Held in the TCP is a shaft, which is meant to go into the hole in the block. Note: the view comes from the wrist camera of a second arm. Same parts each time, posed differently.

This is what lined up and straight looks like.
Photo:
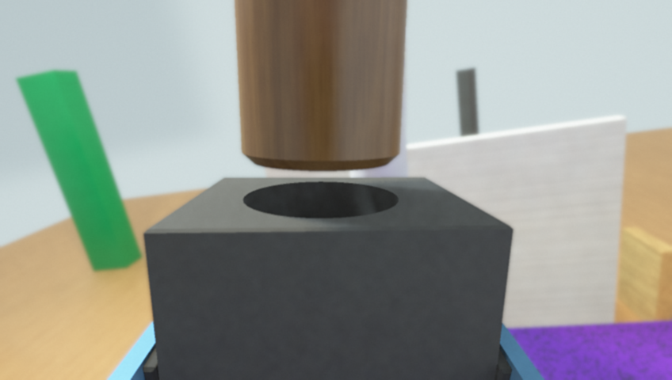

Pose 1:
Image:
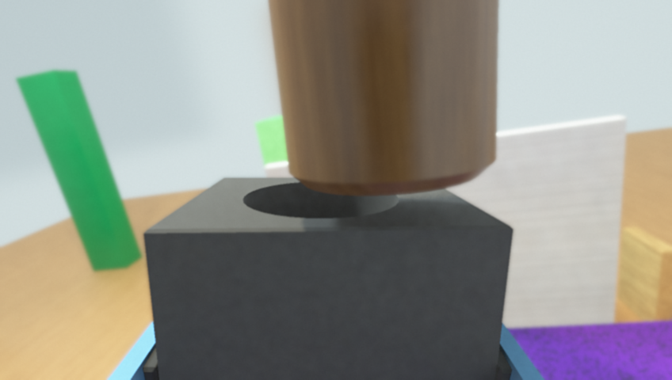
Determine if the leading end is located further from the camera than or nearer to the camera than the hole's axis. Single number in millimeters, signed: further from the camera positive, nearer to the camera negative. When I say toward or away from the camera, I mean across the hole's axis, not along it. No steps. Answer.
-13.9
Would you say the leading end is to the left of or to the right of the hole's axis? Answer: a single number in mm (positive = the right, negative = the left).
11.4
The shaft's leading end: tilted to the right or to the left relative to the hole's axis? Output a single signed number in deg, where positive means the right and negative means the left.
6
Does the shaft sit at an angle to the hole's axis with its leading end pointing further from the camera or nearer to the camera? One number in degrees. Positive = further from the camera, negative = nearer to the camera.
1
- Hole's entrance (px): (321,195)
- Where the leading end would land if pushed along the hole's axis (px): (386,217)
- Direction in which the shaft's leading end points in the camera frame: [0.09, 0.97, 0.22]
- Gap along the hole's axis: 7.1 mm

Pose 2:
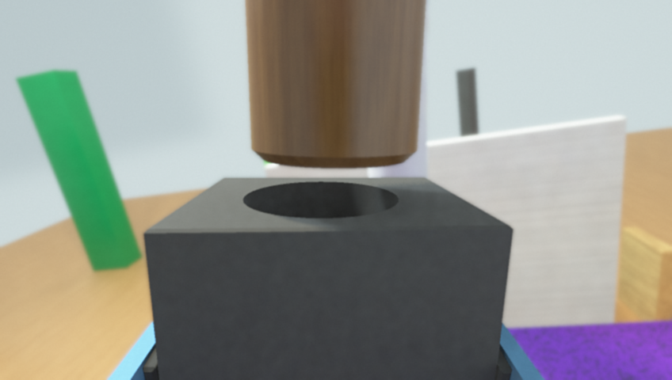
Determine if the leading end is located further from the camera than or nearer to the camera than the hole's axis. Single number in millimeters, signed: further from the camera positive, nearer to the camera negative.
-2.9
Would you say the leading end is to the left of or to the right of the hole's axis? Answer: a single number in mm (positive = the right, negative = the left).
2.4
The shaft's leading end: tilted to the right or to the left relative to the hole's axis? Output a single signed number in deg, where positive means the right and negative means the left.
0
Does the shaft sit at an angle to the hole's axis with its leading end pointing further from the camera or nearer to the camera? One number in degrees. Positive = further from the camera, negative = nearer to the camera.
0
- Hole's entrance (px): (321,195)
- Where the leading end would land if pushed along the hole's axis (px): (334,199)
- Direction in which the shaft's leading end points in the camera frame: [-0.01, 0.98, 0.20]
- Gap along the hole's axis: 7.9 mm

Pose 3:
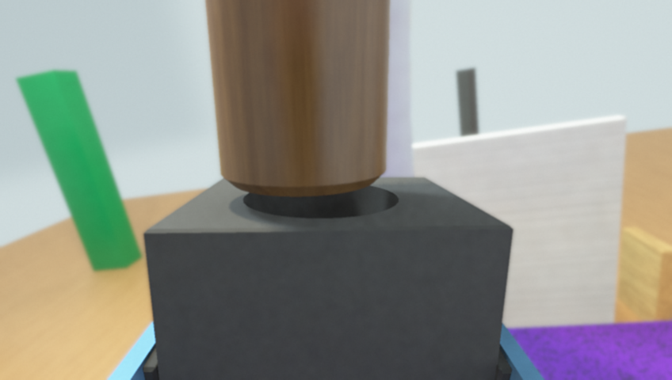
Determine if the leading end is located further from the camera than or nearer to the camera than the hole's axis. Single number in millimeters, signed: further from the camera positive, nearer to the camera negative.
-2.9
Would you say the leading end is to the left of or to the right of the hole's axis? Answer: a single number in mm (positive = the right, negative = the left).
-3.1
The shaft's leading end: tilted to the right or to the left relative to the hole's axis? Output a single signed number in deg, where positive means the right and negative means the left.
1
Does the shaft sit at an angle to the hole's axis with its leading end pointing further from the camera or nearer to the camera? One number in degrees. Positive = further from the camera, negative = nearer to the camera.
1
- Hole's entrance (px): (321,195)
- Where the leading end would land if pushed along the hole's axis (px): (305,199)
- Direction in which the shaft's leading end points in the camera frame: [0.01, 0.97, 0.23]
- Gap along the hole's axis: 4.0 mm

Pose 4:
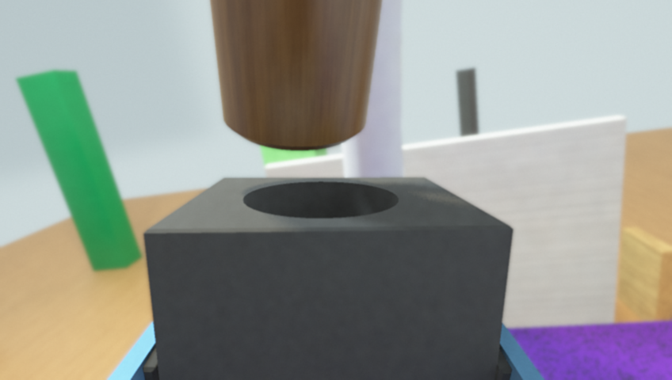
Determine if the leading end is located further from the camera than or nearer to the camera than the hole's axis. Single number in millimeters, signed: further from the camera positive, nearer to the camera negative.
9.6
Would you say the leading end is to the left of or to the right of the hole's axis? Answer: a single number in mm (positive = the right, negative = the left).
-5.1
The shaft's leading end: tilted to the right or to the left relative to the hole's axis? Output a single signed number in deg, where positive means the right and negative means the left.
-2
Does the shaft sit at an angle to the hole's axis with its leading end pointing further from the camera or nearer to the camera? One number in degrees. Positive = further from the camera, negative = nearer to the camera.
22
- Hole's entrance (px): (321,195)
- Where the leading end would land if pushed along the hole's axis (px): (297,186)
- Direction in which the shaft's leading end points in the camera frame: [-0.08, 0.83, 0.55]
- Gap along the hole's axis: 14.0 mm

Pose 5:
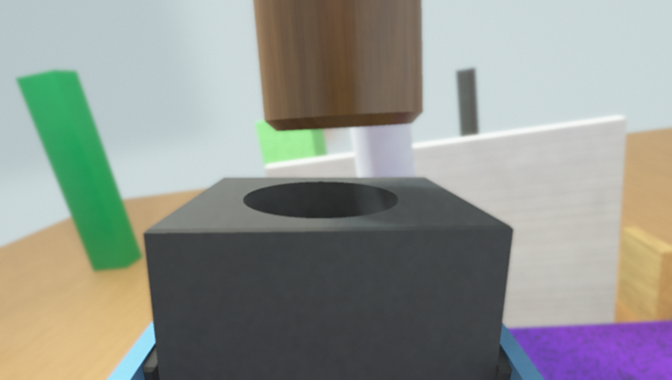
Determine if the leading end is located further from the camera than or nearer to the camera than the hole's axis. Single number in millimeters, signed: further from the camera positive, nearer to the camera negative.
1.1
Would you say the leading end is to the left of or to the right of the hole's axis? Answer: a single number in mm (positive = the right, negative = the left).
4.3
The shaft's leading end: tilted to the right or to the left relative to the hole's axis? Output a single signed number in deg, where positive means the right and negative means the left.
4
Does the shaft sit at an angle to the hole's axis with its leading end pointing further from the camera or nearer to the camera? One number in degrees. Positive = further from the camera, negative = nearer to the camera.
-2
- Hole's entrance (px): (321,195)
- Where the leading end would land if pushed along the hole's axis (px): (342,194)
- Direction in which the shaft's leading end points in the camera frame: [0.06, 0.98, 0.18]
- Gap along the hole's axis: 13.5 mm

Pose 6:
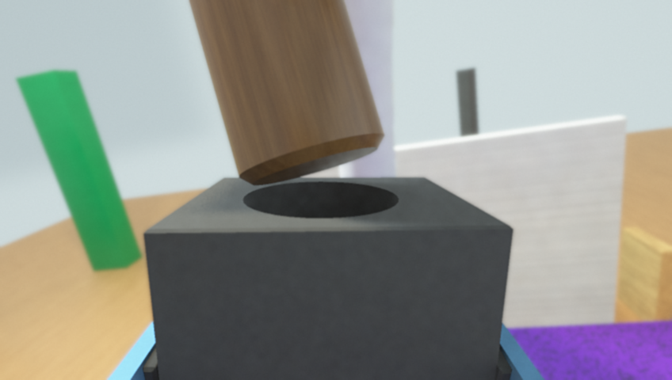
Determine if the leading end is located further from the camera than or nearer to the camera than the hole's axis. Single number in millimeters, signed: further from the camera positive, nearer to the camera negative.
2.3
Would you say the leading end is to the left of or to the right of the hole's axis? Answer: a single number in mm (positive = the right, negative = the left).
-1.1
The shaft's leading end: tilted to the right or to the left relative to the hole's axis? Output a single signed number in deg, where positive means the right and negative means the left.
16
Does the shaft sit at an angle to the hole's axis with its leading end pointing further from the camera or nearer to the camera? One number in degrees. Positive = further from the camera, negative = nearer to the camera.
-14
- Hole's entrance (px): (321,195)
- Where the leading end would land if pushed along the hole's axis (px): (315,193)
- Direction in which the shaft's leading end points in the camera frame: [0.28, 0.96, -0.03]
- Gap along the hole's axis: 5.4 mm
